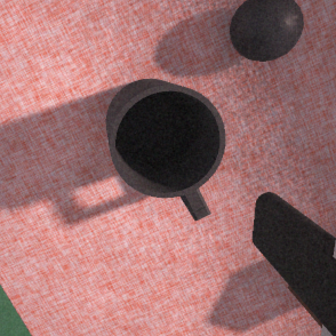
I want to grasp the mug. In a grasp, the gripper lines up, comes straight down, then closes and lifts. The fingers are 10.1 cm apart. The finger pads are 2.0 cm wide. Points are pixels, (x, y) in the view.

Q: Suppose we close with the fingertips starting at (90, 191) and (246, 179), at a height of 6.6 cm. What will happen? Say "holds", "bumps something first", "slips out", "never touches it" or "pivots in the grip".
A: slips out
